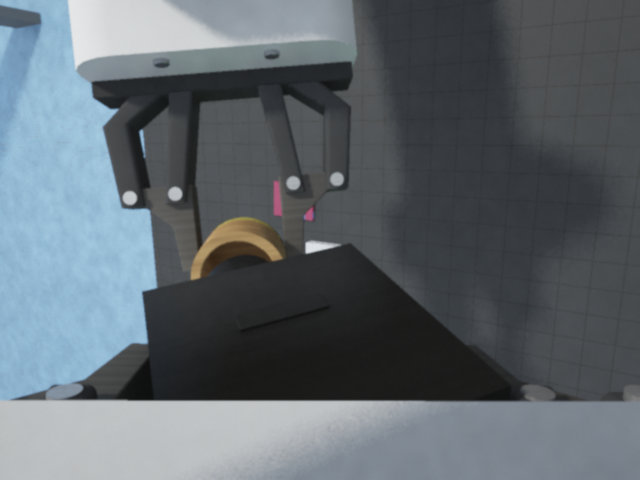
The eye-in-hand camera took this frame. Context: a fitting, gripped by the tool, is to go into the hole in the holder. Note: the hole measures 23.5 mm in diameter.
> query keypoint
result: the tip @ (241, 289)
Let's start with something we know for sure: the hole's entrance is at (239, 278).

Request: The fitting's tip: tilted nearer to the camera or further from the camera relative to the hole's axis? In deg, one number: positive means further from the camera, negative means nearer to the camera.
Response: -4
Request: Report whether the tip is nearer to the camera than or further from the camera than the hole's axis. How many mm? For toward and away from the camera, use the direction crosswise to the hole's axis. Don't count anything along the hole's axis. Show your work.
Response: Tip at (241, 289), hole at (239, 278)
Gap along the axis ≈ 26.1 mm
Pushed straight in, it lands at (248, 262)
Its miss has a component of 17.3 px nearer to the camera
Scale that way ≈ 3.08 px/mm
Offset = 17.3 / 3.08 = 5.6 mm
Final answer: 5.6 mm nearer
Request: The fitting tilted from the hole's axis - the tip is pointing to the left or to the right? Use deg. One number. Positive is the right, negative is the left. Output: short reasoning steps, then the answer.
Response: Tip at (241, 289)
30 mm back along its center line: (275, 355)
If it were straight, that would be at (228, 338)
The difference has a component of 50.0 px to the right
At about 4.95 px/mm, that's 50.0 / 4.95 = 10.1 mm
Its tail end leans asin(10.1 / 30) = 20° that way, so its tip points to the left
Final answer: -20
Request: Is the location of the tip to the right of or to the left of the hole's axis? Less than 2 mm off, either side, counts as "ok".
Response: ok
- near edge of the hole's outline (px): (249, 243)
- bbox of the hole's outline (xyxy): [201, 241, 276, 313]
